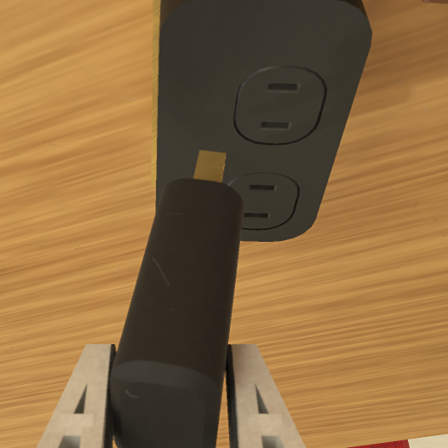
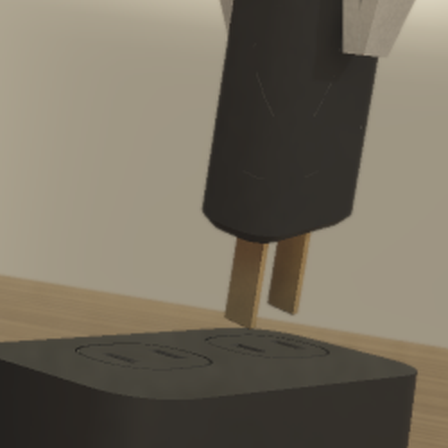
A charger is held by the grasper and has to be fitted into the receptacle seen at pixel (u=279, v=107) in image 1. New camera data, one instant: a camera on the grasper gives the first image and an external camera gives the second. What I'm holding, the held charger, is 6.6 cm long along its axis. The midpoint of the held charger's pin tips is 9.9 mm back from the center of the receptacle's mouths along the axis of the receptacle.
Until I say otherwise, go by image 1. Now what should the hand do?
Swing the charger's back end 8° to the right and 11° away from the viewer, pivoting on its tip. Shift the charger 0.0177 m to the right and 0.0104 m toward the viewer. Then push it straight in.

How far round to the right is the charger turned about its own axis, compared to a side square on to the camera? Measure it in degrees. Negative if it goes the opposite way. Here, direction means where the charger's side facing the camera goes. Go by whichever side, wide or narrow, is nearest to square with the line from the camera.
-5
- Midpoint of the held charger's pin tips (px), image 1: [211, 173]
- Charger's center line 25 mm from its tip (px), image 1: [197, 247]
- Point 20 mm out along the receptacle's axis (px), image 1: [288, 171]
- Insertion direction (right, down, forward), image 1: [0.01, -0.71, 0.70]
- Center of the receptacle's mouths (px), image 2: [144, 356]
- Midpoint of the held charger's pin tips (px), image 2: [261, 316]
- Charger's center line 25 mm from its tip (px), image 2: [281, 189]
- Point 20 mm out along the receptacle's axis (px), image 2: [158, 248]
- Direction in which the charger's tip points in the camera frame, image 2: [-0.15, 0.97, 0.22]
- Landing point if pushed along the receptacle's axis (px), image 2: [254, 369]
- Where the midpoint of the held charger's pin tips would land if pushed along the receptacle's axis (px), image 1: [210, 143]
